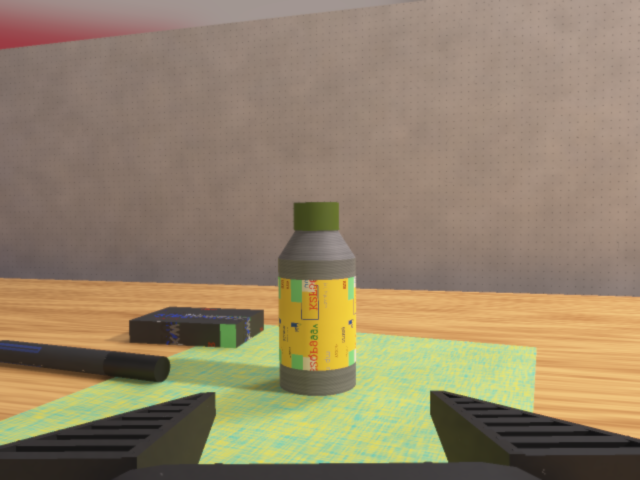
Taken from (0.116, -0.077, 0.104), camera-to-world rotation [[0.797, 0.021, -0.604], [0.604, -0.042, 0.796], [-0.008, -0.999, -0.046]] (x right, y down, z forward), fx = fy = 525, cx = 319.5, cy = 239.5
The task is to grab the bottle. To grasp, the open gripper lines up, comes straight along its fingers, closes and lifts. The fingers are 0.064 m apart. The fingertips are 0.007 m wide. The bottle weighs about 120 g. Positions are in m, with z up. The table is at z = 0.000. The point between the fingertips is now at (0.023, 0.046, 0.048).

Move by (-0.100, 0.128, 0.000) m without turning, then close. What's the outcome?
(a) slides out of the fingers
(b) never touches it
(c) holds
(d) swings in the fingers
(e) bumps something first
c

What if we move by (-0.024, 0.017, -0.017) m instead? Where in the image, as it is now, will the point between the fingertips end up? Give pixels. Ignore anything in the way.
(296, 422)

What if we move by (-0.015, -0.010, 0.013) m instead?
(262, 359)

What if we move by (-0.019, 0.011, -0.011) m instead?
(298, 412)

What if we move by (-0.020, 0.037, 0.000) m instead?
(340, 363)

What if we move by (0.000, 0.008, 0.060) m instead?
(336, 200)

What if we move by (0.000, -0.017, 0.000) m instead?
(283, 421)

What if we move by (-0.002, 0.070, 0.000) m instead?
(421, 352)
